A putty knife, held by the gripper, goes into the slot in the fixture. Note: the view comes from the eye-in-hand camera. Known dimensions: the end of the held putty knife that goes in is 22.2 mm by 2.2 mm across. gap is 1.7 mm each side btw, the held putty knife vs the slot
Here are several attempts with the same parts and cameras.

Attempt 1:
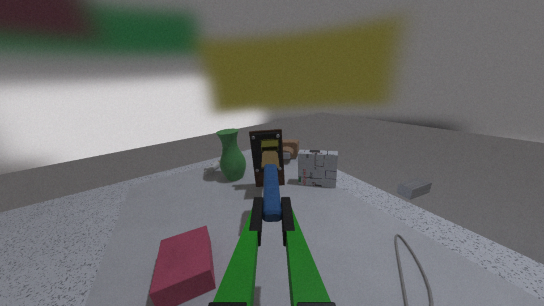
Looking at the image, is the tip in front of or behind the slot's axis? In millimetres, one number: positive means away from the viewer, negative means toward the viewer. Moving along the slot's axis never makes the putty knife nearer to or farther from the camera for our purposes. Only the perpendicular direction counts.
-6.1

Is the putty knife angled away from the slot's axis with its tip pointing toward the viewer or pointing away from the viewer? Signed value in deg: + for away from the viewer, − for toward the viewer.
-2

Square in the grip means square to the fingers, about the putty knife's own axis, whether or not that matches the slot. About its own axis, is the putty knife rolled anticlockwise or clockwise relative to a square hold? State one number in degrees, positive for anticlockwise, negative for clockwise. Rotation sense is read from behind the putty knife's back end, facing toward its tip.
0

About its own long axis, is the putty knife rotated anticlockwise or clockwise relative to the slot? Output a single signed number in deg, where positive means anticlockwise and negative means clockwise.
-4

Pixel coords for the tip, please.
[269, 151]

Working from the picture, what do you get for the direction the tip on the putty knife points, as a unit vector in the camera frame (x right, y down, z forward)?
[-0.03, -0.41, 0.91]

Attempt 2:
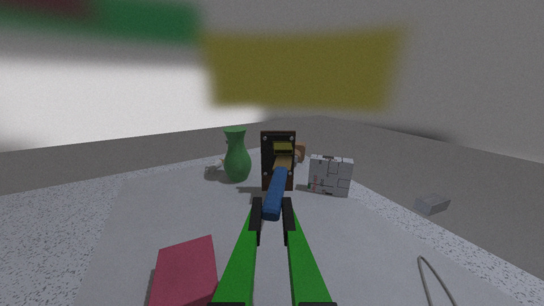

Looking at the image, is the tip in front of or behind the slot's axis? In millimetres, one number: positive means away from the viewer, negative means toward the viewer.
4.2

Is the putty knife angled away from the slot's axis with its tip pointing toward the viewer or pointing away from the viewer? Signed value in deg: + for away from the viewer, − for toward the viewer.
3

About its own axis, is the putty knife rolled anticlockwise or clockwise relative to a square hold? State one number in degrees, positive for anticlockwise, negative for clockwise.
0

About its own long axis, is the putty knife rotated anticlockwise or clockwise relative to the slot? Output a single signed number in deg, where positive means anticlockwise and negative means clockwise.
0

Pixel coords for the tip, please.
[285, 155]

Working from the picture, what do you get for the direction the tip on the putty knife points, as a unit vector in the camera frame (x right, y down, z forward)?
[0.16, -0.35, 0.92]

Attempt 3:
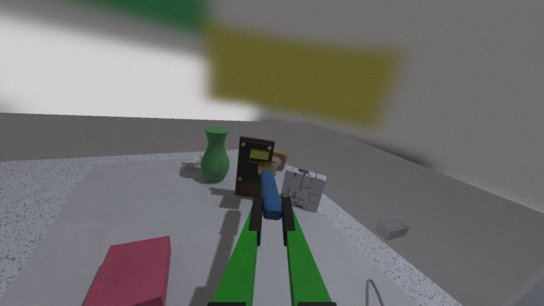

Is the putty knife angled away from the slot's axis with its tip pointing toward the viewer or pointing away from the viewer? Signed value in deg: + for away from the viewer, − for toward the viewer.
7

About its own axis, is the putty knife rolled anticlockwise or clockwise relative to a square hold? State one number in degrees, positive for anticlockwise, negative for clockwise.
-10

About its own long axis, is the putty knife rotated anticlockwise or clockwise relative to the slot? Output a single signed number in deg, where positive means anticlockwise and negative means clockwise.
-1

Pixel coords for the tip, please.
[265, 161]

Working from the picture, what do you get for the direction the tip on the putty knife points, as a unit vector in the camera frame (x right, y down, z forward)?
[-0.09, -0.27, 0.96]
